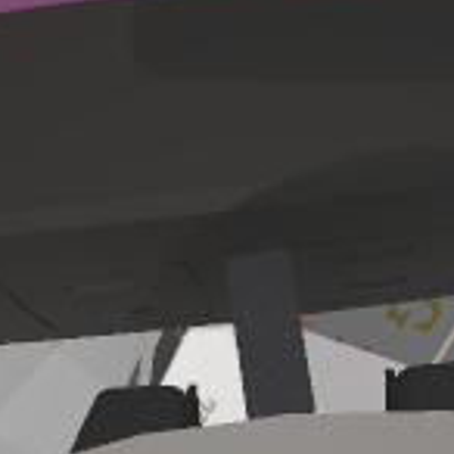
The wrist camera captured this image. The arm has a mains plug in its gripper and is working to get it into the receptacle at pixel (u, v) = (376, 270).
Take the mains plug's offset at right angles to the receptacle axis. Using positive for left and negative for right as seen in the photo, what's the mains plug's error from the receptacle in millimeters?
+13 mm
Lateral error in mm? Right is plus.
-13 mm
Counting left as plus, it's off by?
13 mm
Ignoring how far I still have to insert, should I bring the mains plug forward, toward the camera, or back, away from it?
I should bring it back.
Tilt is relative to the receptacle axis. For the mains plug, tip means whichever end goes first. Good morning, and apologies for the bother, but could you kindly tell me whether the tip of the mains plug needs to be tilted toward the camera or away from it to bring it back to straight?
Toward
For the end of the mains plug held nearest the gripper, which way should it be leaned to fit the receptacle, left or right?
left
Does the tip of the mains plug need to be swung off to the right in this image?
Yes.
